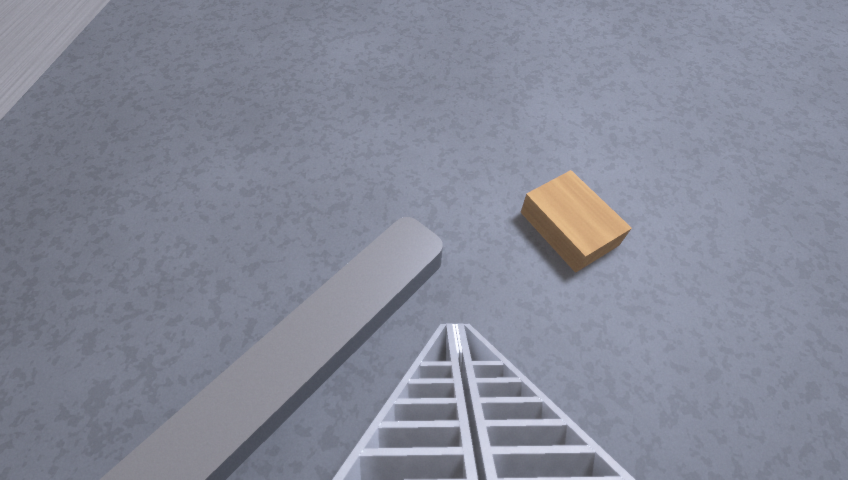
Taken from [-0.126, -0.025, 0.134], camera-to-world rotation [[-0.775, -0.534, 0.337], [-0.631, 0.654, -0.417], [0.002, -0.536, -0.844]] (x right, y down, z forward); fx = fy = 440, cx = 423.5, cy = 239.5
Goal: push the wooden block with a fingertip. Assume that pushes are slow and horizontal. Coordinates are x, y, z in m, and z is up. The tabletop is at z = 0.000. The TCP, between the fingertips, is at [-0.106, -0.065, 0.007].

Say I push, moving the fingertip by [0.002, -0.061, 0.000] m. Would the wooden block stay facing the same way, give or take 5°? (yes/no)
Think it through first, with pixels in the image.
The push goes from [454, 342] to [552, 208].
In the image, it goes mostly up.
The center of mass is at [573, 219].
The push's line passes left of the center of mass.
Pushing up, left of the center of mass, turns it clockwise.
Answer: no

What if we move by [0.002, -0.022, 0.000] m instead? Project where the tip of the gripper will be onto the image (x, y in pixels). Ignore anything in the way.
[491, 286]
